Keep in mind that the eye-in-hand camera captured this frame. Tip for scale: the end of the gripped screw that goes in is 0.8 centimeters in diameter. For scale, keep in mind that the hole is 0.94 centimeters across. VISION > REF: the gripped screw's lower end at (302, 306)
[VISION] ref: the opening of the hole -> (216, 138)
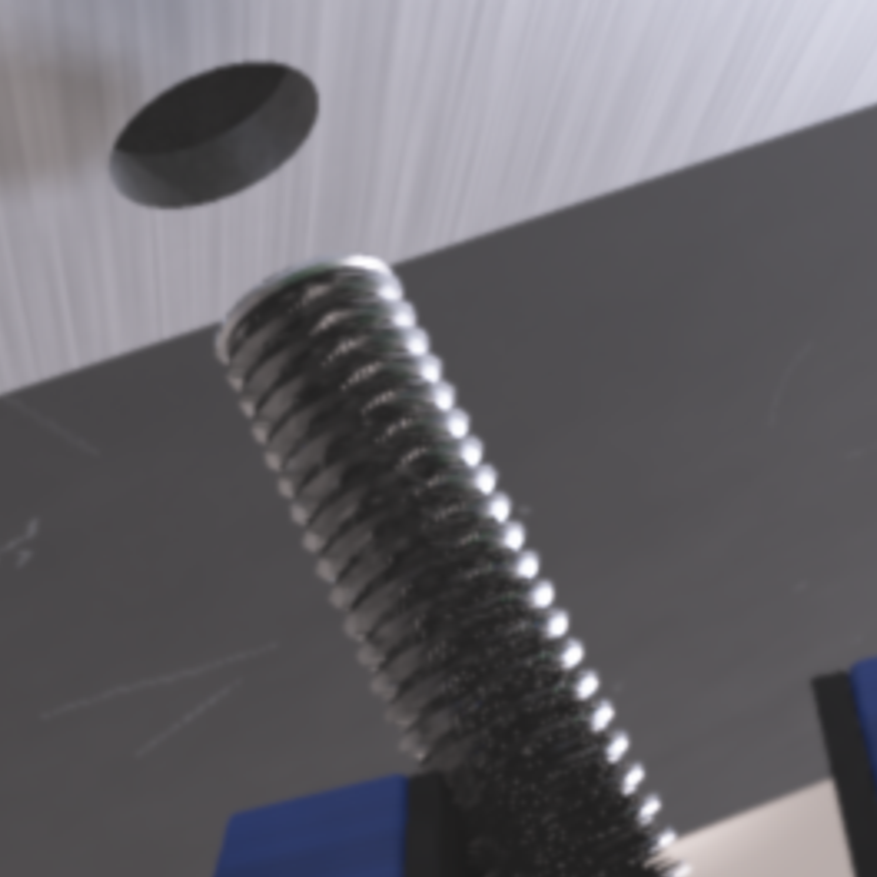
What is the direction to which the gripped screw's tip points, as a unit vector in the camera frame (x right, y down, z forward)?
[-0.43, -0.86, 0.27]
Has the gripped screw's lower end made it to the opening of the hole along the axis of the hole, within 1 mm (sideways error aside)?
No
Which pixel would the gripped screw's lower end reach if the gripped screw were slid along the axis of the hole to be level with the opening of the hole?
(224, 145)
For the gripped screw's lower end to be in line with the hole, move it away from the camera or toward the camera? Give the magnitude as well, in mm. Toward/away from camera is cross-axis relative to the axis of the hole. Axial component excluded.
Toward, 0.7 mm
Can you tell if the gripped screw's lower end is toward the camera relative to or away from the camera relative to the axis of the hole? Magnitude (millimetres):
Away, 0.7 mm
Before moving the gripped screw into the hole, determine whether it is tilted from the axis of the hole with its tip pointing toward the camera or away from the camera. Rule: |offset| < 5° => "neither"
neither
